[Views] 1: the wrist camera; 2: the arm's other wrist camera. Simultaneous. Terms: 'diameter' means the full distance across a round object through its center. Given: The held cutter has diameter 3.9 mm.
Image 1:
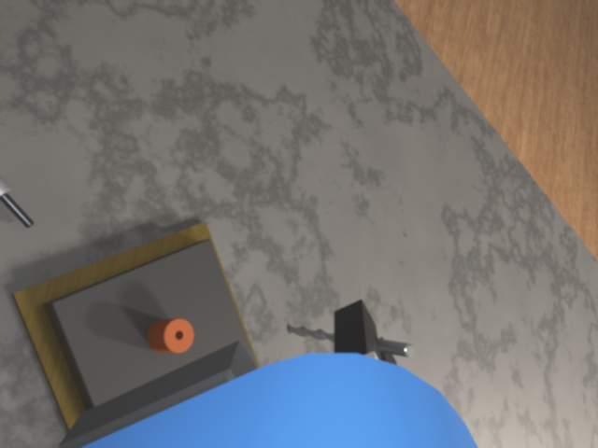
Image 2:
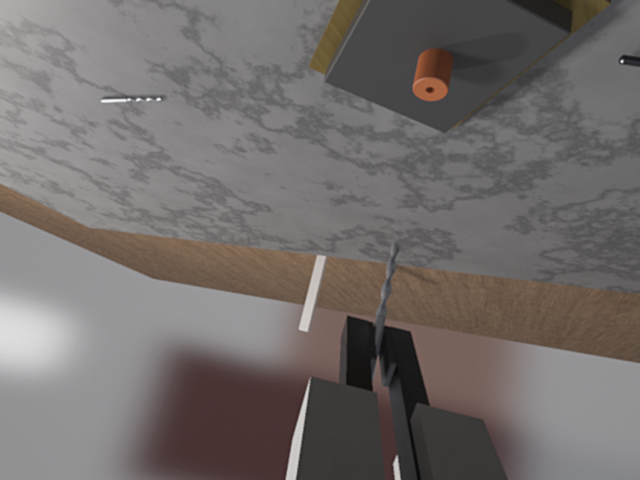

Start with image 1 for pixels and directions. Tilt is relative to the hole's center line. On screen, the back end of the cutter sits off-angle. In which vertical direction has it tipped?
Down
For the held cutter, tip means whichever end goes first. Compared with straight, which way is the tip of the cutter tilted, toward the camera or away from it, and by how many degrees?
Away from the camera, 5.4°
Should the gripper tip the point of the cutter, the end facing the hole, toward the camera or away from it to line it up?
Toward the camera
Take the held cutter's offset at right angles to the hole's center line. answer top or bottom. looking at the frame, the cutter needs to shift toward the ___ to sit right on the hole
bottom
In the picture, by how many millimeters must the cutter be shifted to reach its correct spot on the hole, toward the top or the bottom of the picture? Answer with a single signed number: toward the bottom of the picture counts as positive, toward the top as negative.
+1 mm
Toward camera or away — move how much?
3 mm toward the camera.
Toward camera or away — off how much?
3 mm away from the camera.
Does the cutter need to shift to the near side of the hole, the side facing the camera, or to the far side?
near
